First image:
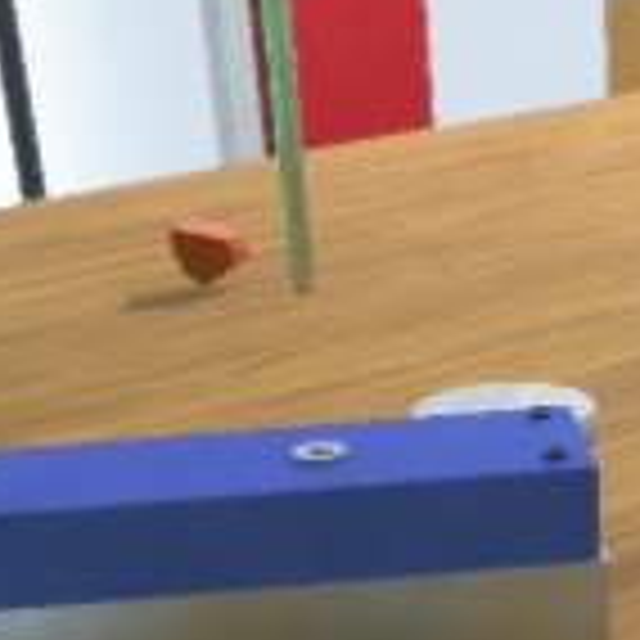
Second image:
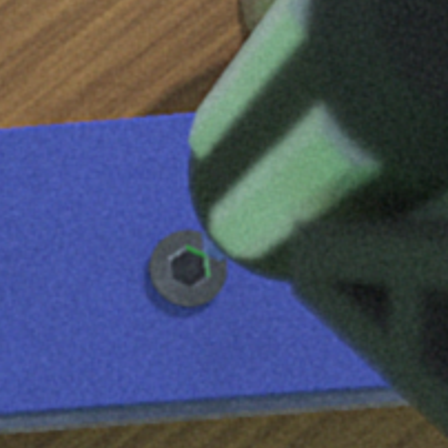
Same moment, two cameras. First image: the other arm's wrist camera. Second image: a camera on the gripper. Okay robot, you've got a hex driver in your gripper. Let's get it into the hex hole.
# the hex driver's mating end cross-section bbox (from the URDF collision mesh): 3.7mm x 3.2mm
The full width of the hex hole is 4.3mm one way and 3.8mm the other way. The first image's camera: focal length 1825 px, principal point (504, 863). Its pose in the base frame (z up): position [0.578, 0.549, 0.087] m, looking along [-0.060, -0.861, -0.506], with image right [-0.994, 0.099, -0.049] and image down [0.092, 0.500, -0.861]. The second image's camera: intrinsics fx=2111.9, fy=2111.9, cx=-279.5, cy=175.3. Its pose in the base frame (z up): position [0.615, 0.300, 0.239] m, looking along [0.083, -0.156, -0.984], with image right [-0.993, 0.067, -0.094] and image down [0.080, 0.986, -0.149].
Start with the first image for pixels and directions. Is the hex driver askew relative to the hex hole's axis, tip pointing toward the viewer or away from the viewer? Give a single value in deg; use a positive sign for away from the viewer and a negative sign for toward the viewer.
0
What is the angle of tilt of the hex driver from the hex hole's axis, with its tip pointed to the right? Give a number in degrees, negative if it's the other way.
0
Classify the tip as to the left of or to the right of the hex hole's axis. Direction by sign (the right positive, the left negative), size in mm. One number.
0
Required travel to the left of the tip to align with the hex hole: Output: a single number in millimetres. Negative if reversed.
0
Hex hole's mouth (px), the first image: (320, 450)
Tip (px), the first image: (304, 292)
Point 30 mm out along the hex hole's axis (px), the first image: (299, 245)
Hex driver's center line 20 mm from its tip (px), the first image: (289, 145)
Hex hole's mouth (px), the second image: (188, 267)
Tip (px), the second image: (218, 243)
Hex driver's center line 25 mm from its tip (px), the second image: (259, 208)
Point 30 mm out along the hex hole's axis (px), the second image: (227, 234)
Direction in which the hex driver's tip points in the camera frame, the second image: [0.09, 0.15, 0.98]
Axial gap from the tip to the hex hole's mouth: 24 mm
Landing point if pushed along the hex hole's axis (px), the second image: (189, 268)
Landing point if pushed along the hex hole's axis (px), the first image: (320, 450)
